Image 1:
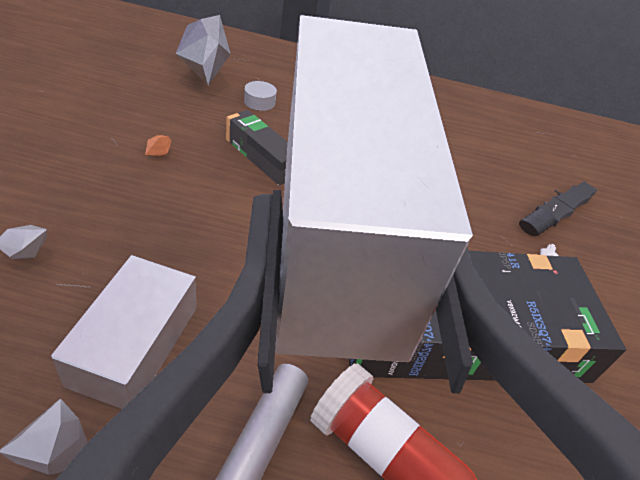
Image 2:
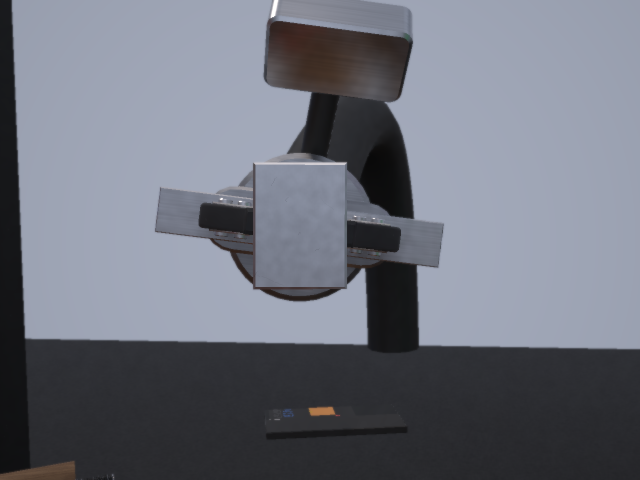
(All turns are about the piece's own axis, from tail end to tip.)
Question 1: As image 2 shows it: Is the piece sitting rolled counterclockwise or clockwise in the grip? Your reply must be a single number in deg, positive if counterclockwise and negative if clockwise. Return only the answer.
7.2
